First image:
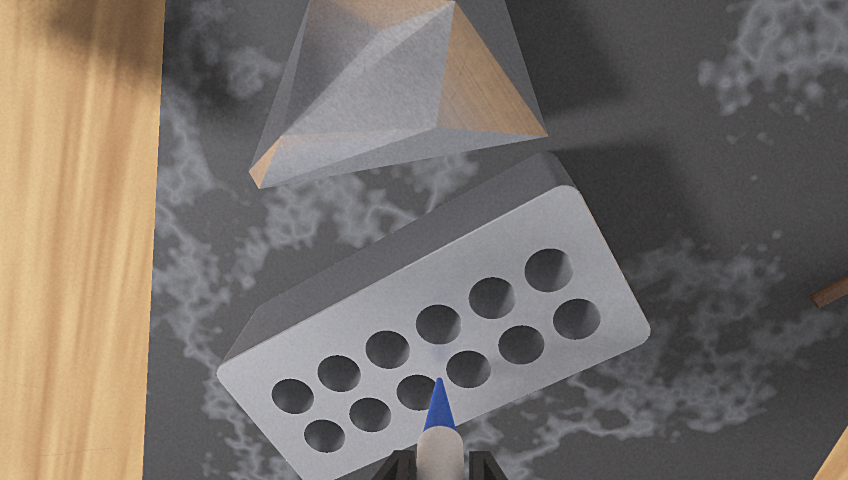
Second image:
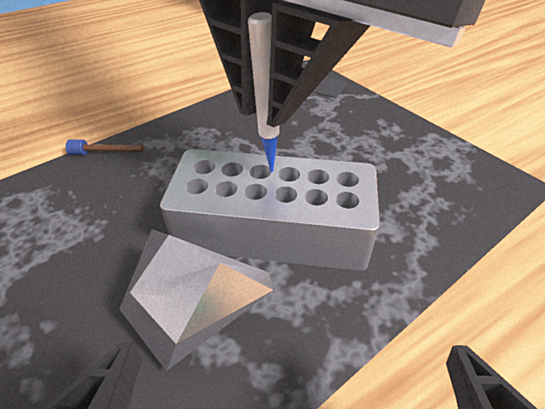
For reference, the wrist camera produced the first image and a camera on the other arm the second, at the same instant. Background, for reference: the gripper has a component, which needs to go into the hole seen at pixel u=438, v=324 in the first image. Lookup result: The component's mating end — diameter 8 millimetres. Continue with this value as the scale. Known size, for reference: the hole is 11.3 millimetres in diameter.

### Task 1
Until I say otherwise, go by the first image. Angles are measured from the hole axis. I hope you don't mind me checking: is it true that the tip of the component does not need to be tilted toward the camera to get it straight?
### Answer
No

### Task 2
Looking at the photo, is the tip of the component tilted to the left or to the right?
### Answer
To the left.

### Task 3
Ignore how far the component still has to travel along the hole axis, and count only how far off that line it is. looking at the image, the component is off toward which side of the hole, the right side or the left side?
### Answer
the right side

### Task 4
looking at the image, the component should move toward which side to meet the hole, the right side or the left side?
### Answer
the left side

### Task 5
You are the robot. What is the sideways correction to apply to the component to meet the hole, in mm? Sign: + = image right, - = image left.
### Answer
-0.9 mm

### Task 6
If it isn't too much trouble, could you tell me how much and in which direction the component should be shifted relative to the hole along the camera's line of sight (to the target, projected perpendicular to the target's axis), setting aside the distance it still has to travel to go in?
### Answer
13.3 mm toward the camera

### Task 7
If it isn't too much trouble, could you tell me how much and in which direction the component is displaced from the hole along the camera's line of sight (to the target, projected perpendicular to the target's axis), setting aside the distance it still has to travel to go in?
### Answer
13.3 mm away from the camera
